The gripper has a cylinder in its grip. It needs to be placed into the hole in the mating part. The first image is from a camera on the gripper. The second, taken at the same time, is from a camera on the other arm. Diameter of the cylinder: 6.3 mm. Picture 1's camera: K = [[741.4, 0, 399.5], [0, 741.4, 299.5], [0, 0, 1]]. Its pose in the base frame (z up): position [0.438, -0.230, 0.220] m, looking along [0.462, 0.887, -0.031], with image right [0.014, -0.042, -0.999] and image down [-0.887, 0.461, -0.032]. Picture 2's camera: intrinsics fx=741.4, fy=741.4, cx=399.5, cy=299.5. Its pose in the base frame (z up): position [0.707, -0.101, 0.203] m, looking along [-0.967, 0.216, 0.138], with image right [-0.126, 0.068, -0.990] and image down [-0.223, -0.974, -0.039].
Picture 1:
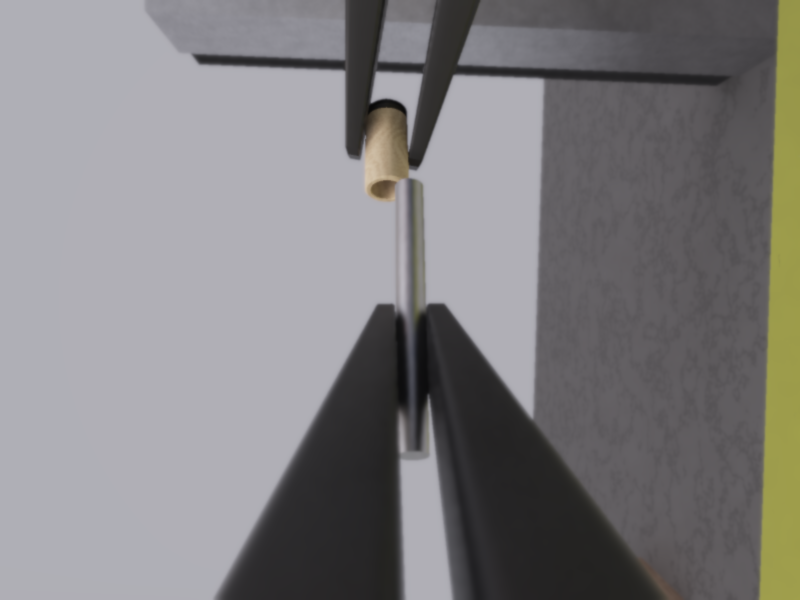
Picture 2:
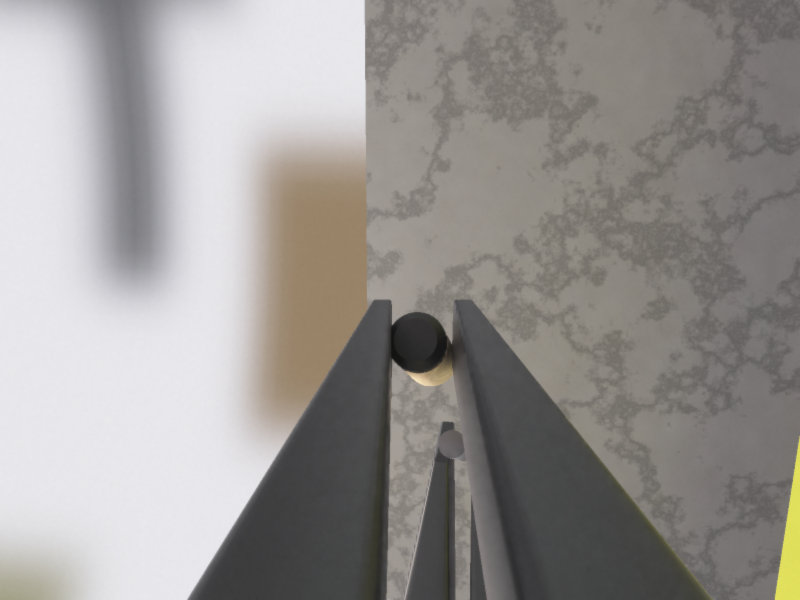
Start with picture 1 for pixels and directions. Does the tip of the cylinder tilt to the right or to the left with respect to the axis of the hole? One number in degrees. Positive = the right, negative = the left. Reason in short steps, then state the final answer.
Tip at (409, 186)
50 mm back along its center line: (411, 400)
If it were straight, that would be at (414, 400)
The difference has a component of 2.5 px to the left
At about 5.22 px/mm, that's 2.5 / 5.22 = 0.5 mm
Its tail end leans asin(0.5 / 50) = 1° that way, so its tip points to the right
Answer: +1

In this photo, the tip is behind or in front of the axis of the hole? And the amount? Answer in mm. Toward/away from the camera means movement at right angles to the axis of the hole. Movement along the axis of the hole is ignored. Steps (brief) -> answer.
Tip at (409, 186), hole at (387, 190)
Gap along the axis ≈ 11.4 mm
Pushed straight in, it lands at (408, 146)
Its miss has a component of 43.5 px toward the viewer
Scale that way ≈ 2.57 px/mm
Offset = 43.5 / 2.57 = 16.9 mm
Answer: 16.9 mm in front

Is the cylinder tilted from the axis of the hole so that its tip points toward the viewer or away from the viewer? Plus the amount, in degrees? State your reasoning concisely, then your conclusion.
Tip at (409, 186)
50 mm back along its center line: (411, 400)
If it were straight, that would be at (414, 400)
The difference has a component of 0.0 px toward the viewer
At about 1.78 px/mm, that's 0.0 / 1.78 = 0.0 mm
Its tail end leans asin(0.0 / 50) = 0° that way
Answer: 0°

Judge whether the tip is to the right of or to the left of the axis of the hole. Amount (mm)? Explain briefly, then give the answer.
Tip at (409, 186), hole at (387, 190)
Gap along the axis ≈ 11.4 mm
Pushed straight in, it lands at (408, 146)
Its miss has a component of 21.9 px to the right
Scale that way ≈ 4.17 px/mm
Offset = 21.9 / 4.17 = 5.3 mm
Answer: 5.3 mm right

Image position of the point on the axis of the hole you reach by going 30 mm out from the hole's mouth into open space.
(387, 296)

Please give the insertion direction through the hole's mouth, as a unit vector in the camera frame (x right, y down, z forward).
[-0.01, -0.89, 0.46]

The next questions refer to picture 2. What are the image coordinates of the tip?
(452, 444)

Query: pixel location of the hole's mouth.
(431, 360)

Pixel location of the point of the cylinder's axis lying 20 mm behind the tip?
(458, 447)

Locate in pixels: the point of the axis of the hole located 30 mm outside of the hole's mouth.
(444, 377)

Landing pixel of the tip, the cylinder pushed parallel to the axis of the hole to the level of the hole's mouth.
(447, 442)

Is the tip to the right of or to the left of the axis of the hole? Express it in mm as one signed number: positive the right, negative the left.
+3.2

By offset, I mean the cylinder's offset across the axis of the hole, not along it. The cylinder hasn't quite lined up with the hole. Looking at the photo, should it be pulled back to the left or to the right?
It should be pulled back to the left.
